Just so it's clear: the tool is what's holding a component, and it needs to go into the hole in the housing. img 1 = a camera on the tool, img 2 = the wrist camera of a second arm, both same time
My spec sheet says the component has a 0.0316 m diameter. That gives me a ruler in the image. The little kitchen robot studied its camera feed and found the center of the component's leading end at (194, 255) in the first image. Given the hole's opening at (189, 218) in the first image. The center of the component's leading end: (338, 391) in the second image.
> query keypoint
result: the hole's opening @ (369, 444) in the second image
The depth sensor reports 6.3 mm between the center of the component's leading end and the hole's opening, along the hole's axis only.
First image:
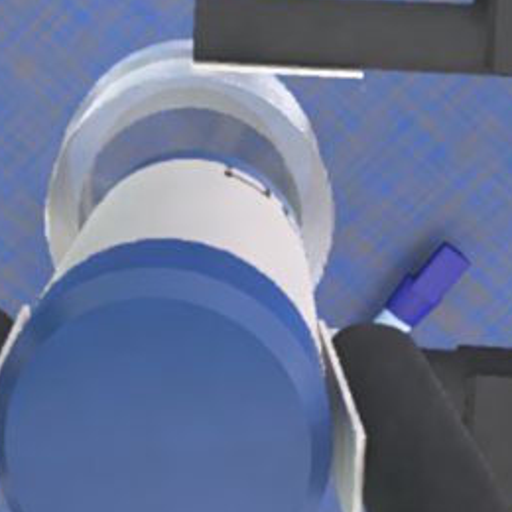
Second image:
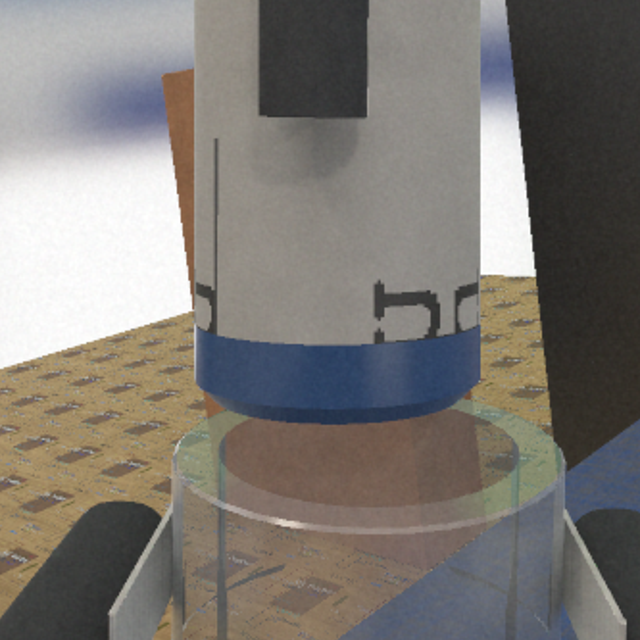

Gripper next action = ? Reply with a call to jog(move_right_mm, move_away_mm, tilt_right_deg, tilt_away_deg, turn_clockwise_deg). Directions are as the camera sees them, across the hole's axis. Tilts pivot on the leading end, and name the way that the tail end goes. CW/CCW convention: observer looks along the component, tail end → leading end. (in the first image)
jog(-0.7, -3.6, 4, -1, 0)
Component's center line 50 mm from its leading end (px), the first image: (160, 426)
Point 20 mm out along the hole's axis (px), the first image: (189, 260)
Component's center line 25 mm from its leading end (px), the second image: (338, 167)
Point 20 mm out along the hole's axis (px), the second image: (371, 269)
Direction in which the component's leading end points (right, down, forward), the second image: [0.00, 1.00, -0.01]
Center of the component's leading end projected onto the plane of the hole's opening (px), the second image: (337, 446)
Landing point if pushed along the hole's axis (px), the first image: (194, 242)
